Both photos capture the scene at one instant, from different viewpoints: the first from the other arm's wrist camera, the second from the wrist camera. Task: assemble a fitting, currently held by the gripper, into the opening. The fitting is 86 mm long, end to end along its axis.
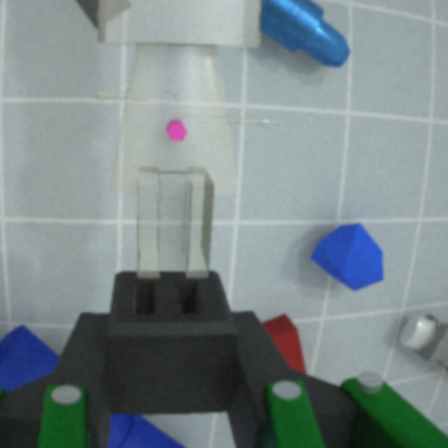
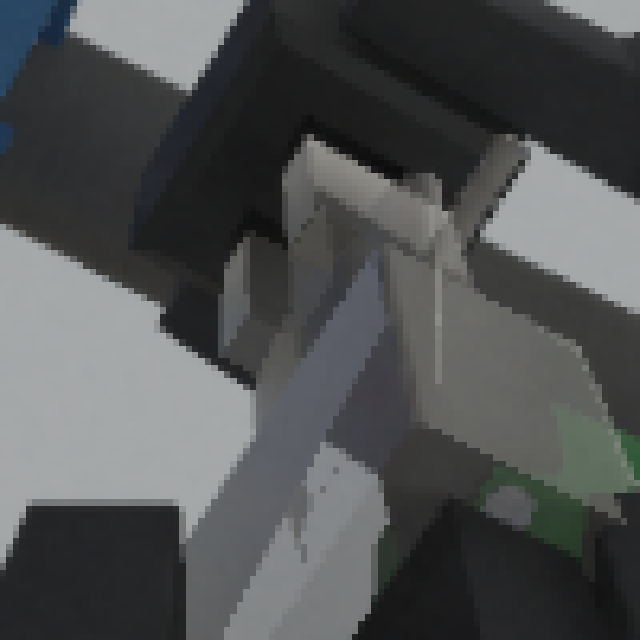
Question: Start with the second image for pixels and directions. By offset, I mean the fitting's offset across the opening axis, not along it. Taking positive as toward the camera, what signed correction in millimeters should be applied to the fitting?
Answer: -0.8 mm

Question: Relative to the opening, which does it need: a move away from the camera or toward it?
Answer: away
